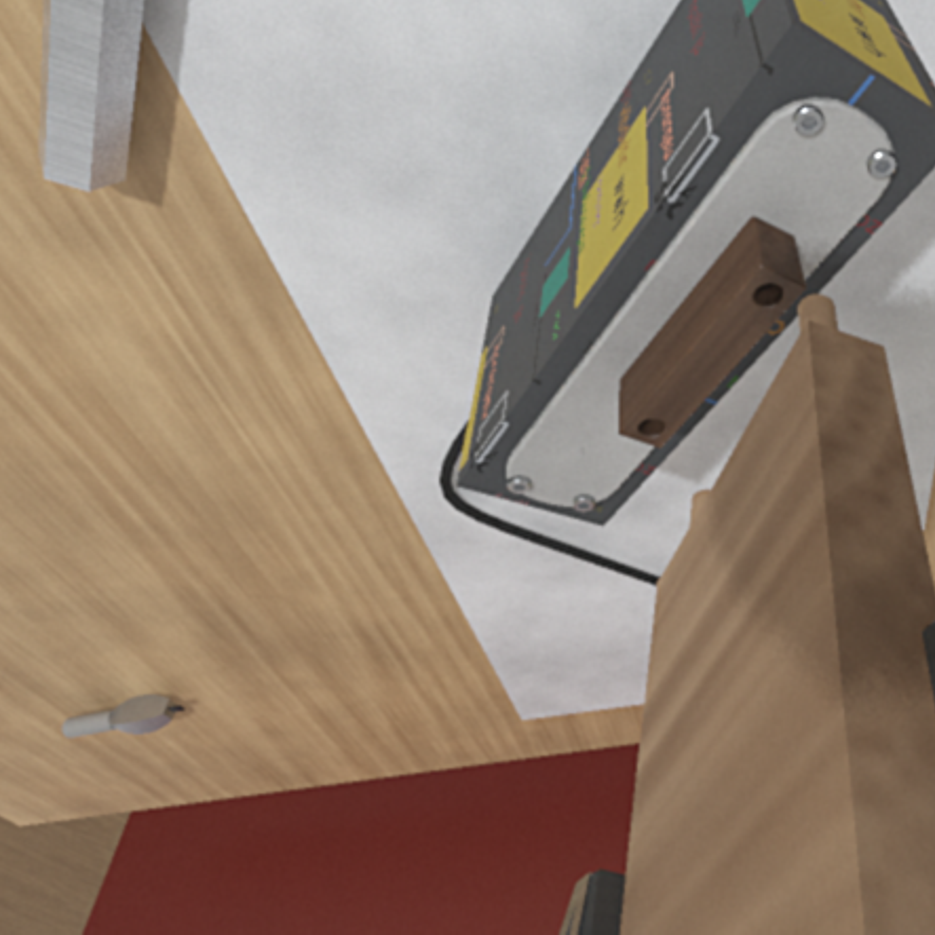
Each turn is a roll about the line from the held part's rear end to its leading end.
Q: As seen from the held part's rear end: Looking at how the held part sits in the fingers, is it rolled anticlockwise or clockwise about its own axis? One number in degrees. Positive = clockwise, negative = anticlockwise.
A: -12

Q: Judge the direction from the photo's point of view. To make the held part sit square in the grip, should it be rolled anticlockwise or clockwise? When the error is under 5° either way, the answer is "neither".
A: clockwise
